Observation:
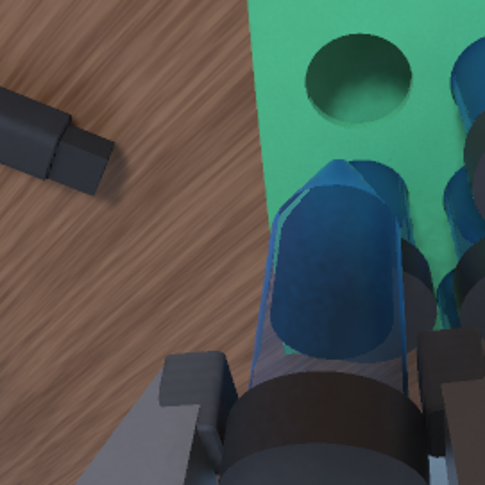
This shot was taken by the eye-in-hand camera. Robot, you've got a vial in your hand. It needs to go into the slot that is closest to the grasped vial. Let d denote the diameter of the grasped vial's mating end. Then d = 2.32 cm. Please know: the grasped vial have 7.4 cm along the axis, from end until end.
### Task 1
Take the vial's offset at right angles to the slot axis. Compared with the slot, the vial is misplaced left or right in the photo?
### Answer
Left

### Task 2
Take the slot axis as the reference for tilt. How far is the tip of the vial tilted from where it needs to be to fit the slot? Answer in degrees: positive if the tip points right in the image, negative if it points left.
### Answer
+3°

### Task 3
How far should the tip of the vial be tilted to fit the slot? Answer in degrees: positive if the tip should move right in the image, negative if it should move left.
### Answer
-3°

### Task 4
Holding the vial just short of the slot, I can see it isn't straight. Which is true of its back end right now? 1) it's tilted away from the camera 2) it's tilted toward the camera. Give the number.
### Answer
1

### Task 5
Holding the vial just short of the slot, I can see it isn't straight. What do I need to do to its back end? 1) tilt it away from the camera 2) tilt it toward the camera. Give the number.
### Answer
2

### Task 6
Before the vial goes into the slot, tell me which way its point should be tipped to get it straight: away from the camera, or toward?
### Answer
Away

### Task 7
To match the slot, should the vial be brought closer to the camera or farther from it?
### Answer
Closer
